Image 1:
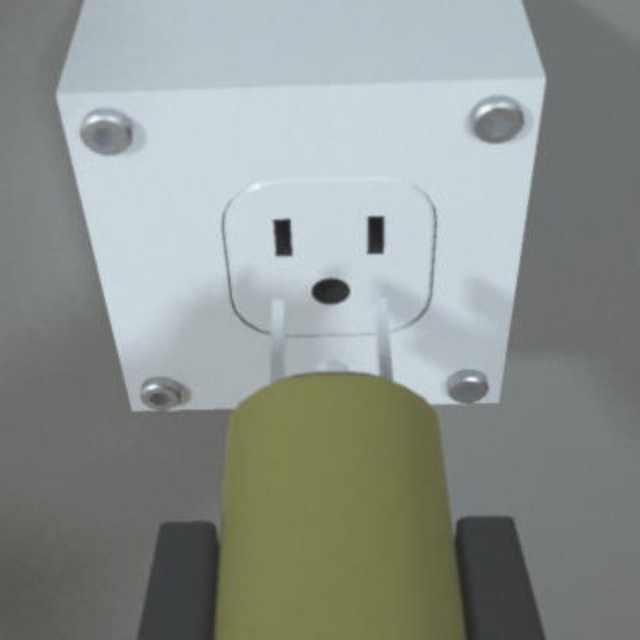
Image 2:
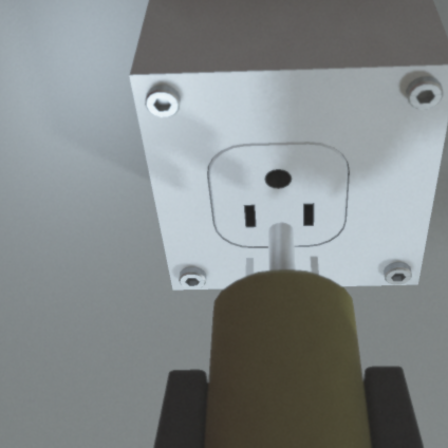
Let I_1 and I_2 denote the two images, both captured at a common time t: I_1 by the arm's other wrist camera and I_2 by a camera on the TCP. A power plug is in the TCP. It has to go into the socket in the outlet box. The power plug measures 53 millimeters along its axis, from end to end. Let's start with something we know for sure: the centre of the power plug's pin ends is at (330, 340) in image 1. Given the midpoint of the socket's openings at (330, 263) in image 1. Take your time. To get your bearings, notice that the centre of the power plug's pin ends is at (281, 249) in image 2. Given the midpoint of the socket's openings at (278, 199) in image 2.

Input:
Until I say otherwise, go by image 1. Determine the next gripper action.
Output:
It's lined up and straight, so push it straight in.
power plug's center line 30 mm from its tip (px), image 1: (336, 555)
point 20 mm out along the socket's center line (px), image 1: (333, 377)
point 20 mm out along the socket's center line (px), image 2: (280, 274)
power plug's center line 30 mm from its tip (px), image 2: (285, 391)
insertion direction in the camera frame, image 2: [0.01, -0.65, 0.76]
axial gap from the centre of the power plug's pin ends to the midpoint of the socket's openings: 14 mm
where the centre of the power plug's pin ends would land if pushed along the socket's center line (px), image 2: (280, 198)
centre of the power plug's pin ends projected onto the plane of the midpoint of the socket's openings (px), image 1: (328, 263)
